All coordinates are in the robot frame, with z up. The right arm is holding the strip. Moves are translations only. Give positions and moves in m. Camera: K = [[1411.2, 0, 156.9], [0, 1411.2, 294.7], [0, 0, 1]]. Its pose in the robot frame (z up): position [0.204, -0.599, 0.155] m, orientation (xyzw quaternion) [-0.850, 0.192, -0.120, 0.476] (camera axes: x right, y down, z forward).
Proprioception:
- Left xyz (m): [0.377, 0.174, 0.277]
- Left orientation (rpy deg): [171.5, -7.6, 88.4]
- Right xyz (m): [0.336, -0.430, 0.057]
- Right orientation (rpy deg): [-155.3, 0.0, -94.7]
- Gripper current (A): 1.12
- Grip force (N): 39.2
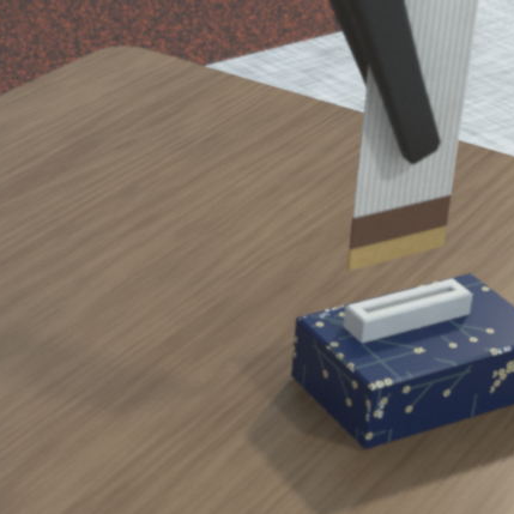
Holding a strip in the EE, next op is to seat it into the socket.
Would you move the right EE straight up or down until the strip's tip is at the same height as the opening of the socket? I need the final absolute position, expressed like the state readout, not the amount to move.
[0.336, -0.430, 0.032]
